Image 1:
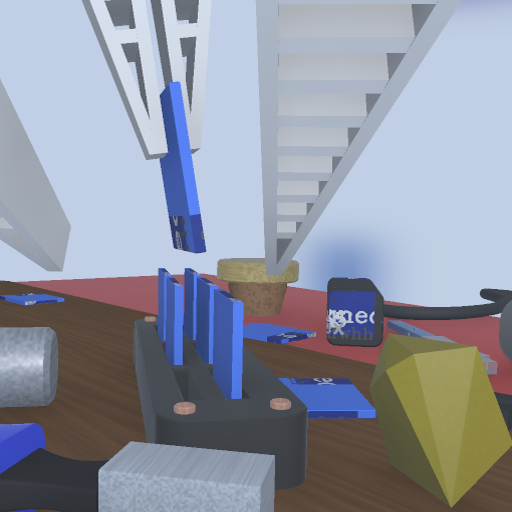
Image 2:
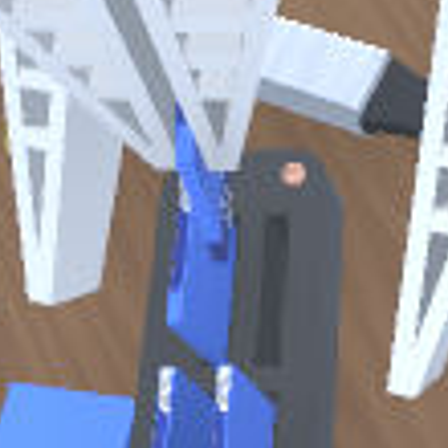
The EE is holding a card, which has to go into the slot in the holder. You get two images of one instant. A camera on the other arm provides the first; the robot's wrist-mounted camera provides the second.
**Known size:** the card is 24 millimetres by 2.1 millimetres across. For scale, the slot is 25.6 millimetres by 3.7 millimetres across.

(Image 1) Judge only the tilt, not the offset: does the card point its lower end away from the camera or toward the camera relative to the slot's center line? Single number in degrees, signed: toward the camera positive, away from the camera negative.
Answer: -1
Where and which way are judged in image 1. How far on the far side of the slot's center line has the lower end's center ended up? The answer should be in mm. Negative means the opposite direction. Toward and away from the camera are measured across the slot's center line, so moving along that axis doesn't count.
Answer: -4.9
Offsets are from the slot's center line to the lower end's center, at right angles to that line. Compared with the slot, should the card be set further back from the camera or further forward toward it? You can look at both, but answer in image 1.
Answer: Further back
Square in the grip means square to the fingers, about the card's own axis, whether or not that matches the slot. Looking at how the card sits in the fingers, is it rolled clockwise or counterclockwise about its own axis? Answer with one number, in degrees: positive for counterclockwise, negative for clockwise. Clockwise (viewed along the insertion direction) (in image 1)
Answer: +4
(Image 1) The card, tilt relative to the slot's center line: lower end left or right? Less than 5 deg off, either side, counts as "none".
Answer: Right
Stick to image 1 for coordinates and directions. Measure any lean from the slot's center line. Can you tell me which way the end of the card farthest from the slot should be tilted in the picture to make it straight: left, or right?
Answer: Right
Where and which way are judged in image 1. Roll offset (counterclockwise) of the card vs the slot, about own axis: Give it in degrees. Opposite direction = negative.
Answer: +4
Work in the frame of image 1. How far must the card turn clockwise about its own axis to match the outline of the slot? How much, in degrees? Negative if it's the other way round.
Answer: +4
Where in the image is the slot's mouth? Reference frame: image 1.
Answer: [187, 382]
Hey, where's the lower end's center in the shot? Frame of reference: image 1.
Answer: [188, 250]
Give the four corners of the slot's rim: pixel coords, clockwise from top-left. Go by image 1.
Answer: [172, 369], [188, 368], [204, 399], [185, 400]
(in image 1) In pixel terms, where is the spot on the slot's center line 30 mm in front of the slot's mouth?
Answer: [188, 245]
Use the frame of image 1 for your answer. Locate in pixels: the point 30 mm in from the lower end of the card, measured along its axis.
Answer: [165, 104]
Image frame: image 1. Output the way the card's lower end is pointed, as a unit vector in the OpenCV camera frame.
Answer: [0.15, 0.98, 0.10]
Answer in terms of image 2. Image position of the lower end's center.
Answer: [222, 183]
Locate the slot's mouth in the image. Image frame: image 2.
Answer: [270, 287]
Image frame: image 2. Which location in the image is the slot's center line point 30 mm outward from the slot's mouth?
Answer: [213, 213]
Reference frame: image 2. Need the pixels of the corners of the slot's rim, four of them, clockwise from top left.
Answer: [265, 215], [286, 214], [276, 364], [253, 365]
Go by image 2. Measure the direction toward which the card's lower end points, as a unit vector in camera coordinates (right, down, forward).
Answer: [0.04, 0.45, 0.89]
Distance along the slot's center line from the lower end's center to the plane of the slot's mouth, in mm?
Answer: 29.2 mm
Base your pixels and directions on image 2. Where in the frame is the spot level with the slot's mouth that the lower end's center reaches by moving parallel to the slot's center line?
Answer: [276, 259]
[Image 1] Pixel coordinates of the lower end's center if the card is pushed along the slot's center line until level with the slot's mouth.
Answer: [186, 389]
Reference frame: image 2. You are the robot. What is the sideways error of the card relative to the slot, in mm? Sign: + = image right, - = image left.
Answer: +0.8 mm
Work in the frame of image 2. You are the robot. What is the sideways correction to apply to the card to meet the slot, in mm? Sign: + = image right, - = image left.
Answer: -0.8 mm
